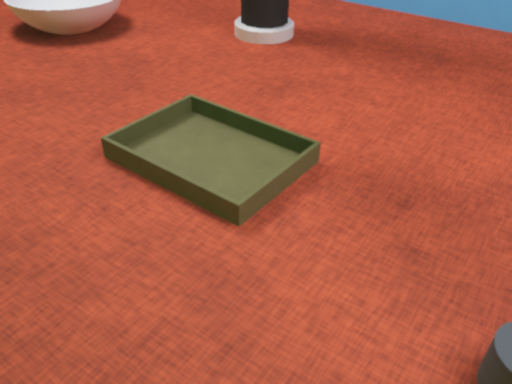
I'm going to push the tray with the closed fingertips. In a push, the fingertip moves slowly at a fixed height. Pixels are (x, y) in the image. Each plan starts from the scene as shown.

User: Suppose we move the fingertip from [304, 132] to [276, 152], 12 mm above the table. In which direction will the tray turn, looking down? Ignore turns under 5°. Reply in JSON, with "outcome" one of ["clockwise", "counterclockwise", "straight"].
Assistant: {"outcome": "clockwise"}

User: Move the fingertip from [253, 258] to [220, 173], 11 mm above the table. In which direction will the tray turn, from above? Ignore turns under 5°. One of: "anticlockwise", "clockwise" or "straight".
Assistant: straight

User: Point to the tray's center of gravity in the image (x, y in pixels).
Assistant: [211, 154]

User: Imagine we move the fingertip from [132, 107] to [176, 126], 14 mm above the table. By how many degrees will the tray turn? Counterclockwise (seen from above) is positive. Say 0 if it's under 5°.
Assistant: 0

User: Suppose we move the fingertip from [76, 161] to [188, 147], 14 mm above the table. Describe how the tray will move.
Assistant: It slides, and turns clockwise by about 15° (seen from above).

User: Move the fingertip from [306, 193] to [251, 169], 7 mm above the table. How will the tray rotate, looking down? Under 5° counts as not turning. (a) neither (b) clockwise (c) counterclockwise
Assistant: a

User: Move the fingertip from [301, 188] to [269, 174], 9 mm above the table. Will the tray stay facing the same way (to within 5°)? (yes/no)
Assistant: yes

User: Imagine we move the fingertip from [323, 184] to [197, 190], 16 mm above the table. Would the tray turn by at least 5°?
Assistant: Yes.

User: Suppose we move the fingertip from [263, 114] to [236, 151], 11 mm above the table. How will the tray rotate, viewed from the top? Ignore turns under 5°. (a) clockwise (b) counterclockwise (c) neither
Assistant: a

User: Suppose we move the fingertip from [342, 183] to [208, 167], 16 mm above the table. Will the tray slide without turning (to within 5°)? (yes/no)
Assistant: no

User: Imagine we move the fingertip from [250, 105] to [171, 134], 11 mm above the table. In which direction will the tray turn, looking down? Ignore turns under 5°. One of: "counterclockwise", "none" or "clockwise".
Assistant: counterclockwise

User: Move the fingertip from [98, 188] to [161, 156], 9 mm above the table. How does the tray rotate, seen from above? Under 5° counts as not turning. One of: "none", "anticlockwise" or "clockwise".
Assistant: clockwise
